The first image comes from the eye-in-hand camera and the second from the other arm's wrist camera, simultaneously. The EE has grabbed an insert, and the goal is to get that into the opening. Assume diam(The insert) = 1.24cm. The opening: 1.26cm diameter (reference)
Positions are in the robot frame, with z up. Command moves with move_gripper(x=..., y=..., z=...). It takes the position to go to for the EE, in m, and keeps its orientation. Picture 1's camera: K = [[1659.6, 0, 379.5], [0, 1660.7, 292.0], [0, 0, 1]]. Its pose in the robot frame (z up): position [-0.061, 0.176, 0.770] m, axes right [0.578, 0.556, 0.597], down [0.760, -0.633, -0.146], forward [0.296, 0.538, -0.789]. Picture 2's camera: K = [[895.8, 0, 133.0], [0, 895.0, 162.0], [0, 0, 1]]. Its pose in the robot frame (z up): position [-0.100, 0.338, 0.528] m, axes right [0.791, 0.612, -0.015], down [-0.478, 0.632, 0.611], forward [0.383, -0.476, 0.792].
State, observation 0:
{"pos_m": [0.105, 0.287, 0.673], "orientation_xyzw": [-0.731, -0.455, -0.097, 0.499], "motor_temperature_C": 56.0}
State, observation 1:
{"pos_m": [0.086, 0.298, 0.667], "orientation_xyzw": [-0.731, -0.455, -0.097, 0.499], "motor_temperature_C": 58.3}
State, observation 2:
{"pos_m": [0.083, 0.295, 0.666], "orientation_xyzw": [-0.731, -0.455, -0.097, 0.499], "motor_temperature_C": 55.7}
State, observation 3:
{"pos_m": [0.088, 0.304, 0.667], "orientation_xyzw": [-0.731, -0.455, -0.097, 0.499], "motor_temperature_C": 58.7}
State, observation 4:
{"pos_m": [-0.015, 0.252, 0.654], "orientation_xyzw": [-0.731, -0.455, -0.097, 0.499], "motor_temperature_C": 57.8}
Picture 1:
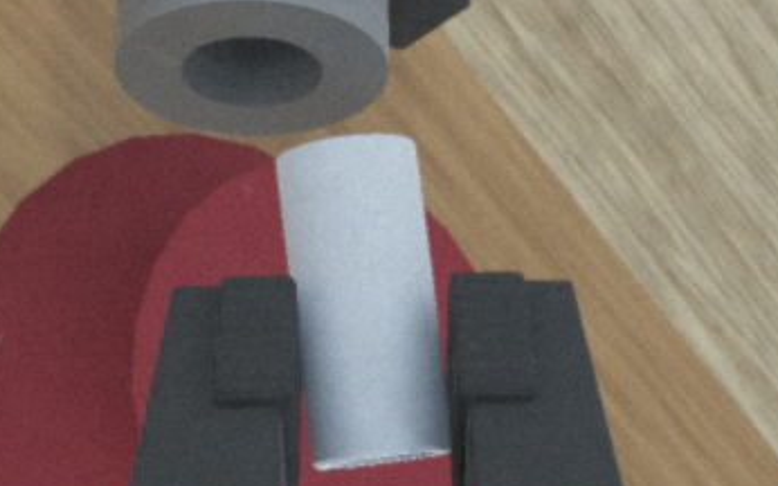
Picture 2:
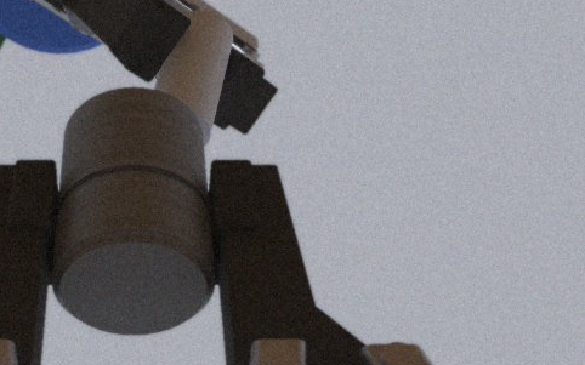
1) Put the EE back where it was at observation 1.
move_gripper(x=0.086, y=0.298, z=0.667)
